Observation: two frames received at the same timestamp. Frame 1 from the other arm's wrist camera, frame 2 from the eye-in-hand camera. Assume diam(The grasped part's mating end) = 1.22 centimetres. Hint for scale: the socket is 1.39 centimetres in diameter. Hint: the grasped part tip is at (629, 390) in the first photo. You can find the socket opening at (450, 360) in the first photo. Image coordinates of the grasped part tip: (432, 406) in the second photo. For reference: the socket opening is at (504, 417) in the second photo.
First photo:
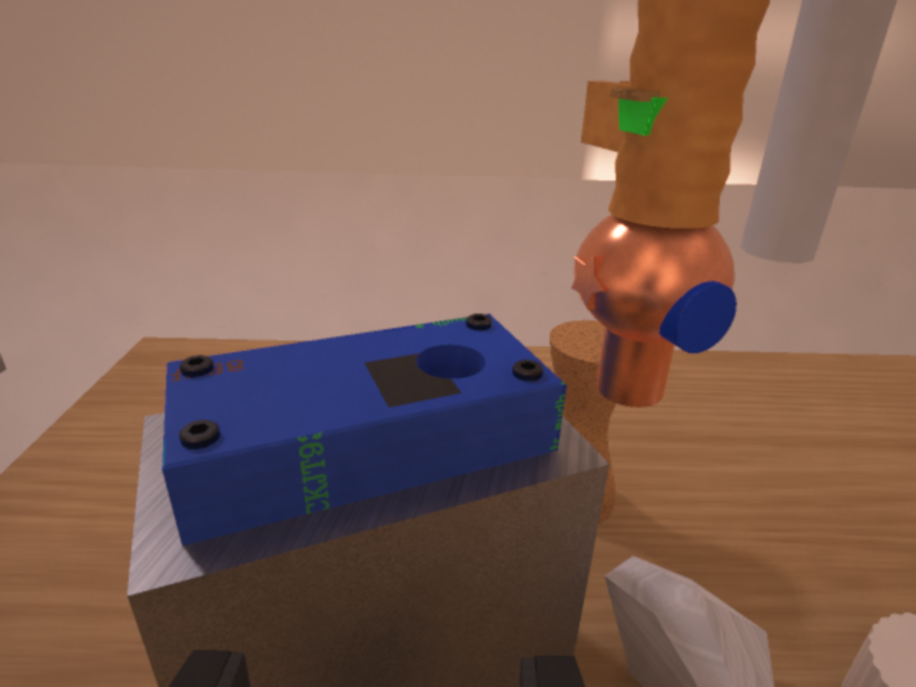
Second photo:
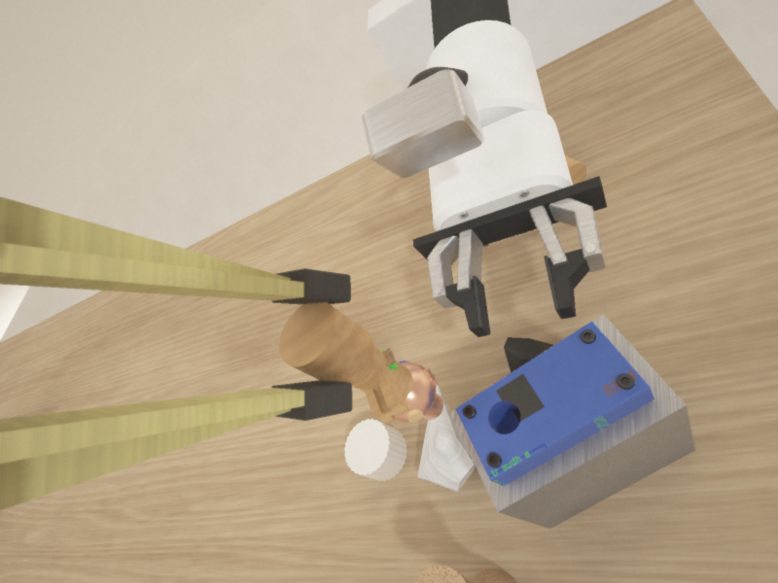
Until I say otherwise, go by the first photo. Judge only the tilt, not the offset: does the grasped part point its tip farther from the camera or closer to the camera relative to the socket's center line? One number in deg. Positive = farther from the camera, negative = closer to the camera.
-0.5
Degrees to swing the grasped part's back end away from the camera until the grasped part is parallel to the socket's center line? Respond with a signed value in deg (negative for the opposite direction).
-0.5
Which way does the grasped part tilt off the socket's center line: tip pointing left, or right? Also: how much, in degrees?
0.2° right
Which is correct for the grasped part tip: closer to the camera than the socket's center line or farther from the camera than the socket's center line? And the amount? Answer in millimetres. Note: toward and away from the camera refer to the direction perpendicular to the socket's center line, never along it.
4.1 mm closer
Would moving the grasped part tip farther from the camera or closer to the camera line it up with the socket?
Farther
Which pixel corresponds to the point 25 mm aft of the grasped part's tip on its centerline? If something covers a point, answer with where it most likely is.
(653, 261)
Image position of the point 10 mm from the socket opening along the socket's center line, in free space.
(452, 315)
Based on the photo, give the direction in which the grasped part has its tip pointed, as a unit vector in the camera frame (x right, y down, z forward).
[-0.03, 0.89, 0.46]
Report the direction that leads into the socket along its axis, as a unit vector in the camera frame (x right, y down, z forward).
[-0.03, 0.89, 0.46]
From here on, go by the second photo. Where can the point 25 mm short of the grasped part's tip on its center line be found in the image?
(404, 390)
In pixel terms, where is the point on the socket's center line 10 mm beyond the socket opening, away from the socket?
(495, 410)
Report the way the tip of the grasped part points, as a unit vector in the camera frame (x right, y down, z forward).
[0.53, 0.46, 0.71]
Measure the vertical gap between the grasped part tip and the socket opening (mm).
0.2
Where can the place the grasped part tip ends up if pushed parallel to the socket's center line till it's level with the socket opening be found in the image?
(432, 406)
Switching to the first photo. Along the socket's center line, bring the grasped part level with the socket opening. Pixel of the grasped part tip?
(629, 391)
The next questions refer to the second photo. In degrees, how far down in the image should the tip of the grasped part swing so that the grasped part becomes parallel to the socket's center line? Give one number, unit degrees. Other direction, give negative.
0.5
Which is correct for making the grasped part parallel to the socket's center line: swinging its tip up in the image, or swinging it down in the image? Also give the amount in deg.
0.5° down
